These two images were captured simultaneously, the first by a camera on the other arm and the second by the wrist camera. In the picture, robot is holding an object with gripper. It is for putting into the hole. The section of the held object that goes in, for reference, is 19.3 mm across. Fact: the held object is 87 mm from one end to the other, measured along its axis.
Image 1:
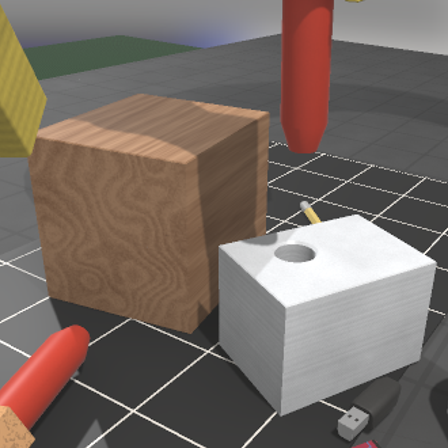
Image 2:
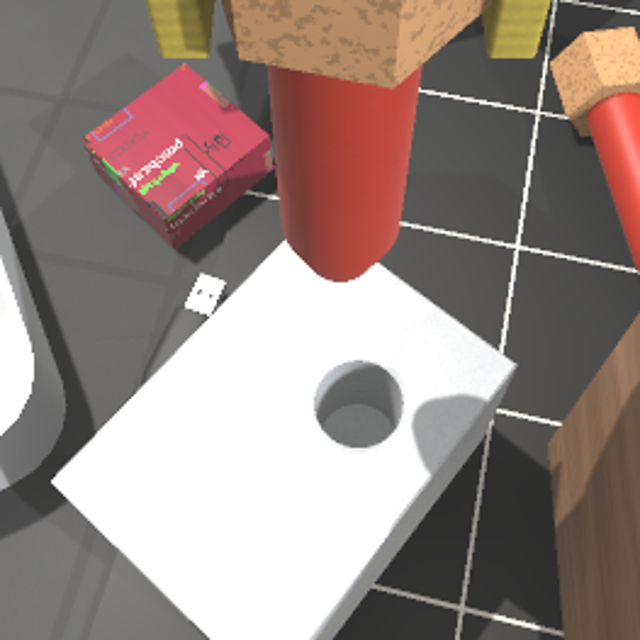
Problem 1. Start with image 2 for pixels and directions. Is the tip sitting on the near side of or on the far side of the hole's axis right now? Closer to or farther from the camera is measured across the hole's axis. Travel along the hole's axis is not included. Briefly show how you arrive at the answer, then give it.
Image 2: tip at (339, 251), hole at (358, 401)
Image 1: tip at (303, 148), hole at (295, 251)
Let g be the gap along the axis, d the offset away from image 2's camera, and s the offset to the right in image 2
s ≈ -3.8 mm
In image 2 it looks 25.0 mm out along the axis: 0.3 g + 0.95 d + 0.03 s = 25.0
In image 1 it looks 42.9 mm out along the axis: 0.89 g - 0.44 d + 0.13 s = 42.9
Solving: g = 53.5 mm, d = 9.5 mm
Final answer: far side

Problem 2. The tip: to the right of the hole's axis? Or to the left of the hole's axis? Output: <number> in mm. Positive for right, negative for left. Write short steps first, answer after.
Tip at (339, 251), hole at (358, 401)
Gap along the axis ≈ 53.5 mm
Pushed straight in, it lands at (341, 359)
Its miss has a component of 17.2 px left
Scale that way ≈ 4.54 px/mm
Offset = 17.2 / 4.54 = 3.8 mm
Final answer: -3.8

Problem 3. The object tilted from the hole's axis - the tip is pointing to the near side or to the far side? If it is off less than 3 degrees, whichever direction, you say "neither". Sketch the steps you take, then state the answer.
If it were straight, the object would be seen about 27° from end-on
It's seen about 28° from end-on
Its top leans 28 - 27 = 1° to the far side, so its tip points to the near side
Final answer: neither
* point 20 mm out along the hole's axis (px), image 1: (297, 212)
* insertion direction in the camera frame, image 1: [-0.05, 0.89, 0.45]
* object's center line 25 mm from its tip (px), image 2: (341, 173)
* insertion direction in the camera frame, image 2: [0.00, 0.51, 0.86]
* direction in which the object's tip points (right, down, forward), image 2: [-0.02, 0.53, 0.85]
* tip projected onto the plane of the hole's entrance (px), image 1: (296, 261)
